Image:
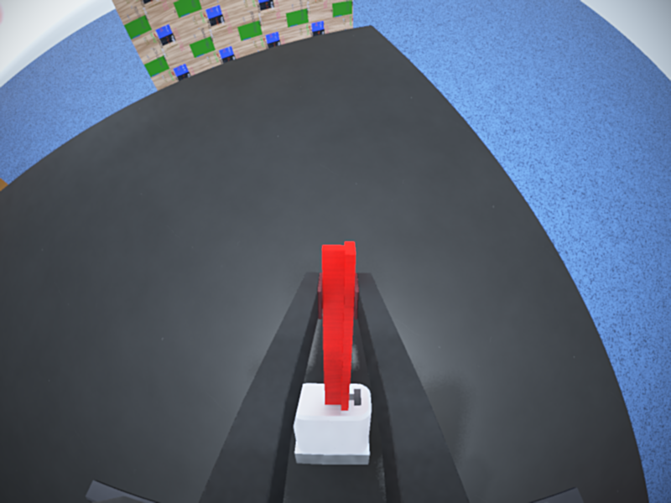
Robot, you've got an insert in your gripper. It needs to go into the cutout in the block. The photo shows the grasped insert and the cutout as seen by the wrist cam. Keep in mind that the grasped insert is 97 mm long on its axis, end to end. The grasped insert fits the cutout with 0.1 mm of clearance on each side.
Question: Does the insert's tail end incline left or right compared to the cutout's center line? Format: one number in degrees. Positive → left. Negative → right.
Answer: -1
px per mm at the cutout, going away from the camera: 1.2
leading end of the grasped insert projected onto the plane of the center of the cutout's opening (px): [336, 403]
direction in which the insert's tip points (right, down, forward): [0.00, 0.91, 0.41]
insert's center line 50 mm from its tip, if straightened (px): [335, 336]
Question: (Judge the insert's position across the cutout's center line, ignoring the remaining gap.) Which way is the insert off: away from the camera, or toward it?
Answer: toward
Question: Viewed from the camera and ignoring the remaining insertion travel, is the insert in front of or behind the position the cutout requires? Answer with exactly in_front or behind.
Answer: in_front
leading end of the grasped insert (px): [336, 401]
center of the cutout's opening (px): [349, 396]
